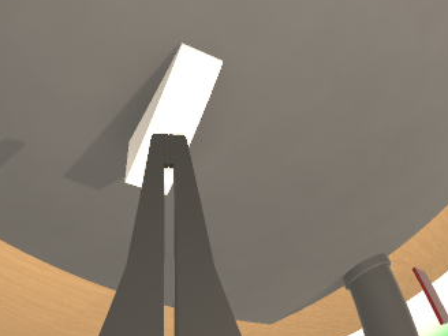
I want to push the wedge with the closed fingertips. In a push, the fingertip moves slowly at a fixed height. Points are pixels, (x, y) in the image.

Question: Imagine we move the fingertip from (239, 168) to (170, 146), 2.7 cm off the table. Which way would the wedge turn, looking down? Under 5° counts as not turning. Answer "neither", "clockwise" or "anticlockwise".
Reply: clockwise
